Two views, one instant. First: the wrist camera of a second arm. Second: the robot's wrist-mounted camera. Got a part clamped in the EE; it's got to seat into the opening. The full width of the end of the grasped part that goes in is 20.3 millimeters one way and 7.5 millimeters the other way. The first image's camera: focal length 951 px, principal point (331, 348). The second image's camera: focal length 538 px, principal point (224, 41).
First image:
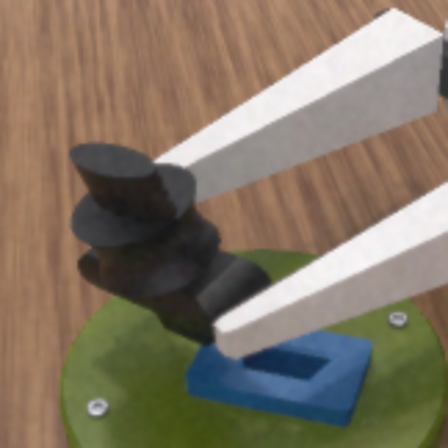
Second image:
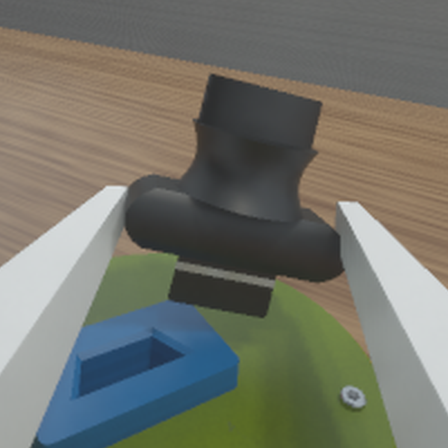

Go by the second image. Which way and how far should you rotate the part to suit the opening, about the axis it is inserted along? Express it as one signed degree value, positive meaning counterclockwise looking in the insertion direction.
+25°

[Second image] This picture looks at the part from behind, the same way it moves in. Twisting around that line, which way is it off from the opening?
Clockwise.

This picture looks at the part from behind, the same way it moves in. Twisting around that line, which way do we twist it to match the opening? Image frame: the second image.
Counterclockwise.

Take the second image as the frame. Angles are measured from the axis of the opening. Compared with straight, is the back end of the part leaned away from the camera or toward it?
Away from the camera

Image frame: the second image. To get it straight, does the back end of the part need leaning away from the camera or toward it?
Toward the camera

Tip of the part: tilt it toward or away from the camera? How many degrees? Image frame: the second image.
Away, 12°

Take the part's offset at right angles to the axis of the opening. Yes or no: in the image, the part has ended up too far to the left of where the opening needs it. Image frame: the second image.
No

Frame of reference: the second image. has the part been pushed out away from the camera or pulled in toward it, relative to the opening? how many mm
pushed out away from the camera, 9.8 mm

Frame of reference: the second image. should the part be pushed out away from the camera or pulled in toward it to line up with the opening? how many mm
pulled in toward the camera, 9.8 mm

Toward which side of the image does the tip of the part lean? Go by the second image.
Left
